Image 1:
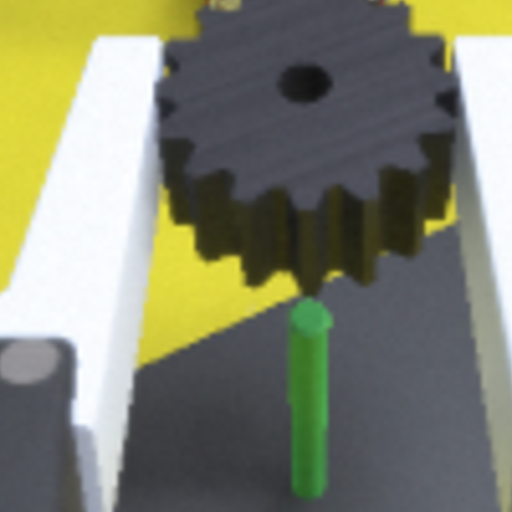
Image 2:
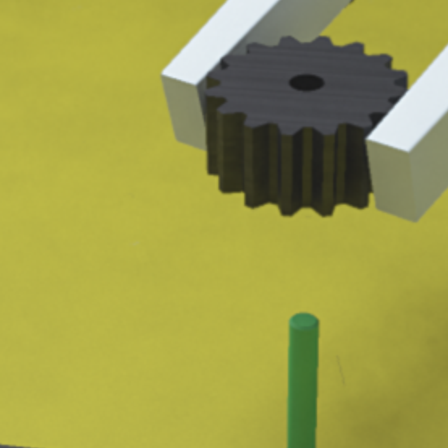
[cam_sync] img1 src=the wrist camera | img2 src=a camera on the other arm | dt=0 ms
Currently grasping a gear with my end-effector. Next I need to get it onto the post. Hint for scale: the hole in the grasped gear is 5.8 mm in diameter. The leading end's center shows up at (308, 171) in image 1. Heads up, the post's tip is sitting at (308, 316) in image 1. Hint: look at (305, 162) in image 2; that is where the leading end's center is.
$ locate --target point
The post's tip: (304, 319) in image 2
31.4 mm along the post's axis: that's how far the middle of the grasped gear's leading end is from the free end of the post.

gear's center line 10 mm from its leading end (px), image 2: (306, 109)
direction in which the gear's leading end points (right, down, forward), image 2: [0.06, 0.84, 0.53]

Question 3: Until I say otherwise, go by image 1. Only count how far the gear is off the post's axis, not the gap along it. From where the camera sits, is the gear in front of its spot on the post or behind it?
behind

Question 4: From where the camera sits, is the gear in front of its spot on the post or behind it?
behind
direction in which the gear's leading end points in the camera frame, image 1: [0.03, 0.72, 0.70]

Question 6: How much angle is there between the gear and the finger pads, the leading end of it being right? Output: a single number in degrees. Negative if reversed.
+1
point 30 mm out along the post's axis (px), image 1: (309, 184)
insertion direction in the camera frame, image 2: [0.05, 0.87, 0.49]
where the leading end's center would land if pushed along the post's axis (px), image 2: (302, 321)
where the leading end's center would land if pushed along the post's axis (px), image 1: (308, 311)
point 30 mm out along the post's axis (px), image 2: (307, 167)

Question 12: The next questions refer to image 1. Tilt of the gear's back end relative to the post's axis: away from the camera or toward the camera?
away

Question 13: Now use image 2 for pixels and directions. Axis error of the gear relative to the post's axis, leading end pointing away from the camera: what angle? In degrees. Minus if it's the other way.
+3

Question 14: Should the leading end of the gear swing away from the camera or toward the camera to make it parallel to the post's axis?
toward
